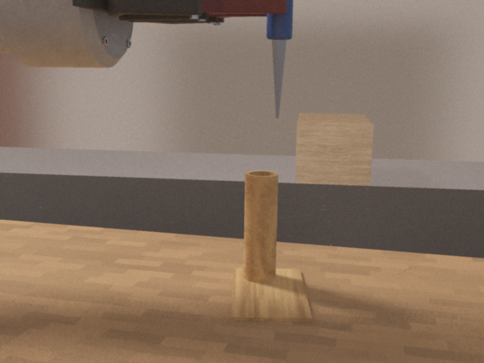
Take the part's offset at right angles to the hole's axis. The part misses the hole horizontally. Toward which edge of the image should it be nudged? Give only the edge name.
left
